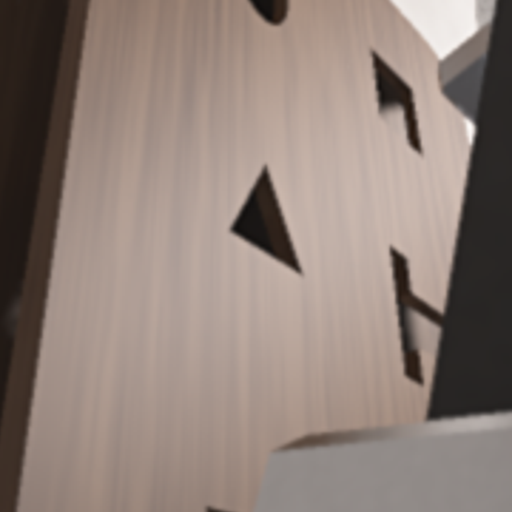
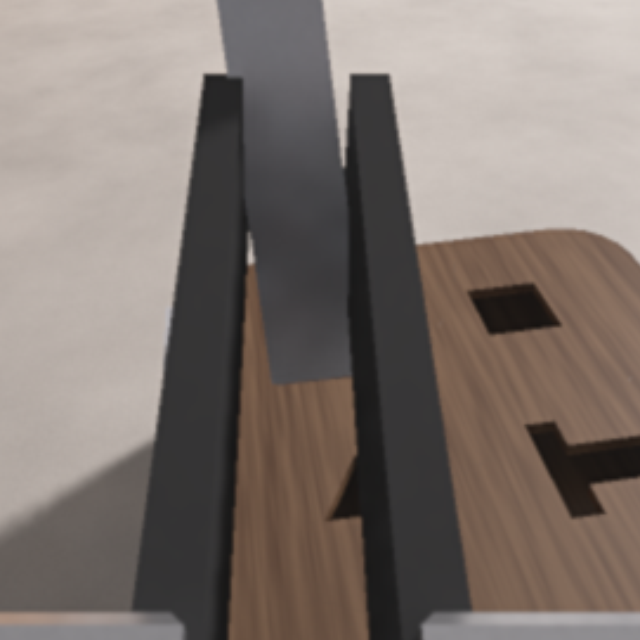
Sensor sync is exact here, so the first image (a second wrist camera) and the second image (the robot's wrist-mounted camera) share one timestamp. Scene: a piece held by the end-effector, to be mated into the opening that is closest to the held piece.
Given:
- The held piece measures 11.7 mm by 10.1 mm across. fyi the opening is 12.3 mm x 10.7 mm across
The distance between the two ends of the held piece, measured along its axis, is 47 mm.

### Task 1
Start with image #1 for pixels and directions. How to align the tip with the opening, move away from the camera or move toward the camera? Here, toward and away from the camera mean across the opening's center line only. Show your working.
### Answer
Image #1: tip at [457, 104], opening at [267, 222]
Image #2: tip at [320, 370], opening at [363, 494]
Let g be the gap along the axis, d the offset away from image #1's camera, and s the offset downward in image #1
s ≈ -2.9 mm
In image #1 it looks 18.7 mm out along the axis: 0.89 g + 0.46 d + 0.01 s = 18.7
In image #2 it looks -4.9 mm across the axis (right is positive): 0.68 d + 0.73 s = -4.9
Solving: g = 23.2 mm, d = -4.1 mm
So: Away

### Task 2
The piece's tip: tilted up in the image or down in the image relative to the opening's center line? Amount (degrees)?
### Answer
Down, 15°

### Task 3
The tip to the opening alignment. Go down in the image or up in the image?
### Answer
Down

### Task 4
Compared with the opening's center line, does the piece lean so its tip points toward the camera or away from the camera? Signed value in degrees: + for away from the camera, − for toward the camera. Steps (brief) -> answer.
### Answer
If it were straight, the piece would be seen about 74° from end-on
It's seen about 84° from end-on
Its back end leans 84 - 74 = 10° away from the camera, so its tip points toward the camera
So: -10

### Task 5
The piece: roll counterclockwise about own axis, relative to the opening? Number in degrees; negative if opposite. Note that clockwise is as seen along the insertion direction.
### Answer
-7

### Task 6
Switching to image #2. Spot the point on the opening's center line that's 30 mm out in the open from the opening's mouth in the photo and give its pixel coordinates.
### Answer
[358, 321]

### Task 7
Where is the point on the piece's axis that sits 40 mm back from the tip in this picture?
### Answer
[277, 46]

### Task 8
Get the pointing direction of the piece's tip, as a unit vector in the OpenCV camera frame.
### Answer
[0.13, 0.98, 0.18]

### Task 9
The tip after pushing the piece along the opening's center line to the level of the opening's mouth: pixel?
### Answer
[328, 500]

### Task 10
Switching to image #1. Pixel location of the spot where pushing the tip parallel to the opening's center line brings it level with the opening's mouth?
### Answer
[236, 203]

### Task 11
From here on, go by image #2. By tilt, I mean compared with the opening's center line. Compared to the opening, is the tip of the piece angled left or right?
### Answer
Right.

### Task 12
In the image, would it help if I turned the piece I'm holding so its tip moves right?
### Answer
No
